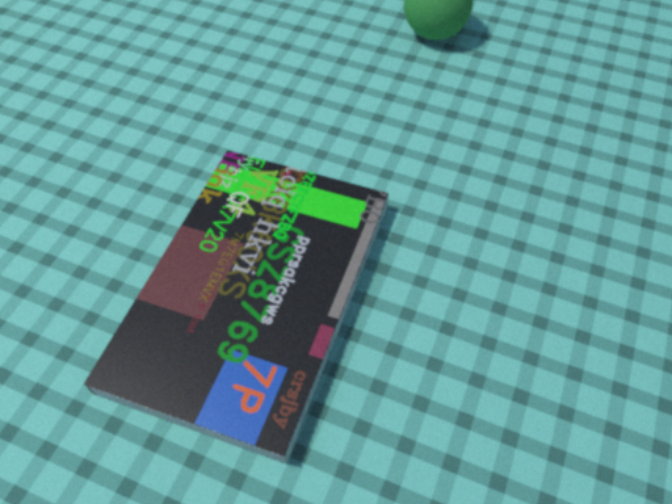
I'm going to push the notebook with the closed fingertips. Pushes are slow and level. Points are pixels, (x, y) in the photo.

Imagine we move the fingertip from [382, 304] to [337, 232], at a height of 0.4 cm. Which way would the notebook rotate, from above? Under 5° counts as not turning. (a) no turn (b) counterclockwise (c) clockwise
b
